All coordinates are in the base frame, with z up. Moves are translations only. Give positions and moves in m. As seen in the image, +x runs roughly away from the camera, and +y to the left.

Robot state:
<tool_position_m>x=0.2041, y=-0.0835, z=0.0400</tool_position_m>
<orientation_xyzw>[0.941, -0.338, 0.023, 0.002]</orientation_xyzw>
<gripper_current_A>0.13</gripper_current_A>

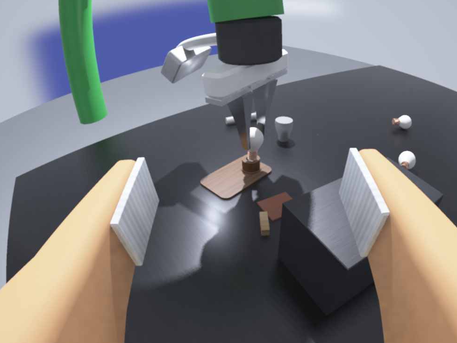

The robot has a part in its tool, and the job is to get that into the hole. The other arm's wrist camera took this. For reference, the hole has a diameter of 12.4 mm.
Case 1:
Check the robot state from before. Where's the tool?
x=0.2041, y=-0.0835, z=0.0400
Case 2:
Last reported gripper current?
0.13 A
